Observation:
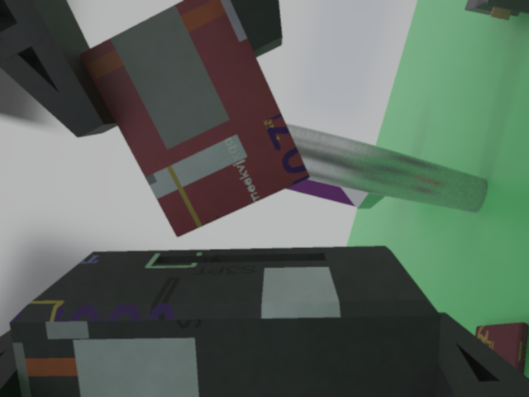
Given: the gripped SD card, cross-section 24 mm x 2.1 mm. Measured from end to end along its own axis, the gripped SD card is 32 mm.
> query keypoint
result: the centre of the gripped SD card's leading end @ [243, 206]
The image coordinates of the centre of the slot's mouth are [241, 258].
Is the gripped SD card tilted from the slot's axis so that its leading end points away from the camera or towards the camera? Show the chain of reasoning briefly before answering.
If it were straight, the gripped SD card would be seen about 77° from end-on
It's seen about 80° from end-on
Its tail end leans 80 - 77 = 3° away from the camera, so its leading end points towards the camera
=> Towards
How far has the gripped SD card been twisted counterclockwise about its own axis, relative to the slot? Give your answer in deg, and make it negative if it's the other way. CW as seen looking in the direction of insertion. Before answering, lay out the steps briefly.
Across its leading end, its midline runs from [178, 236] to [309, 176]
Matched to the slot, that would run from [178, 236] to [309, 176]
So it's rolled about 0°
=> 0
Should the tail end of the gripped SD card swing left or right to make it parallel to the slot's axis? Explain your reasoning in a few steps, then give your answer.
Leading end at [243, 206]
30 mm back along its center line: [157, 31]
If it were straight, that would be at [234, 11]
The difference has a component of 79.6 px left
At about 6.7 px/mm, that's 79.6 / 6.7 = 11.9 mm
Its tail end leans asin(11.9 / 30) = 23° that way, so its leading end points right
=> Right
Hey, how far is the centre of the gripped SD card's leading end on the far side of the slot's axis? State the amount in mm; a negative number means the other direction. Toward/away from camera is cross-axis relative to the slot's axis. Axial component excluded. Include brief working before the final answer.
Leading end at [243, 206], slot at [241, 258]
Gap along the axis ≈ 5.7 mm
Pushed straight in, it lands at [244, 240]
Its miss has a component of 18.1 px away from the camera
Scale that way ≈ 2.05 px/mm
Offset = 18.1 / 2.05 = 8.8 mm
=> 8.8
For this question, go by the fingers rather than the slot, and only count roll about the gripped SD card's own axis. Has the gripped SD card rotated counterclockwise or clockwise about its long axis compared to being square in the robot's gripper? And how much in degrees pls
0°
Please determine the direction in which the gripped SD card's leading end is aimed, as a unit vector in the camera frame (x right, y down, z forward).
[0.42, 0.89, 0.19]
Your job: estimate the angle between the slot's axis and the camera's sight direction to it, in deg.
70°
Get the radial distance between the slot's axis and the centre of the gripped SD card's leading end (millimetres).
8.9 mm
